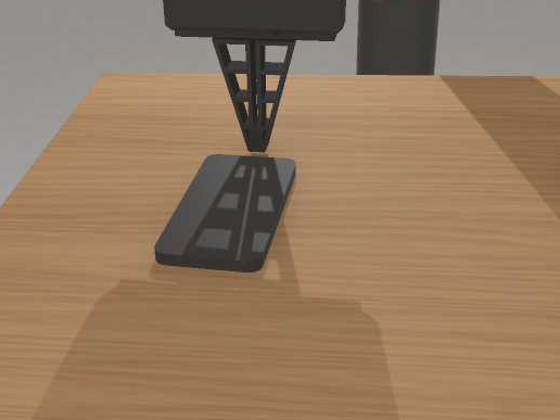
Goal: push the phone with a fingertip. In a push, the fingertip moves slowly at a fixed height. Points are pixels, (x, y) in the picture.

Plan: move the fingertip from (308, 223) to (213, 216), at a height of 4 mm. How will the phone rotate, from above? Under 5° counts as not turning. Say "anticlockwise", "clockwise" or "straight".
clockwise

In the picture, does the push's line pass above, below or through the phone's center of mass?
Below it

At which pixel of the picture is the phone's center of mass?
(231, 206)
